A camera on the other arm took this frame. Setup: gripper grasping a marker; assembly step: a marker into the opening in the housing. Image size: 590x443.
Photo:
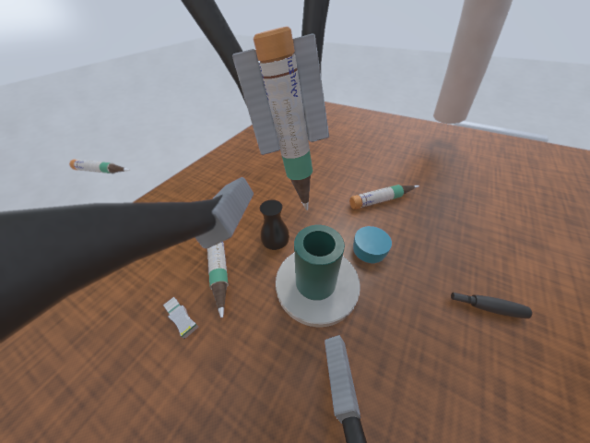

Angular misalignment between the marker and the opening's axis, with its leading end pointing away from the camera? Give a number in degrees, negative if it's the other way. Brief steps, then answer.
Leading end at [306, 209]
50 mm back along its center line: [290, 129]
If it were straight, that would be at [308, 131]
The difference has a component of 3.2 px away from the camera
At about 1.01 px/mm, that's 3.2 / 1.01 = 3.2 mm
Its upper end leans asin(3.2 / 50) = 4° that way, so its leading end points towards the camera
Answer: -4
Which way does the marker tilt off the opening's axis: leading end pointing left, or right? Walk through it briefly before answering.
Leading end at [306, 209]
50 mm back along its center line: [290, 129]
If it were straight, that would be at [308, 131]
The difference has a component of 18.3 px left
At about 2.14 px/mm, that's 18.3 / 2.14 = 8.6 mm
Its upper end leans asin(8.6 / 50) = 10° that way, so its leading end points right
Answer: Right
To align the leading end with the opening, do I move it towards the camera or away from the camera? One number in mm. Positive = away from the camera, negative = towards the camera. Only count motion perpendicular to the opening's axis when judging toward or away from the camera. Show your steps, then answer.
Leading end at [306, 209], opening at [319, 243]
Gap along the axis ≈ 21.6 mm
Pushed straight in, it lands at [306, 232]
Its miss has a component of 10.1 px away from the camera
Scale that way ≈ 1.16 px/mm
Offset = 10.1 / 1.16 = 8.7 mm
Answer: -8.7
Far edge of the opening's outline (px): [319, 230]
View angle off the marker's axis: 51°
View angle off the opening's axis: 38°
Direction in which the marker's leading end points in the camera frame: [0.19, 0.72, 0.66]
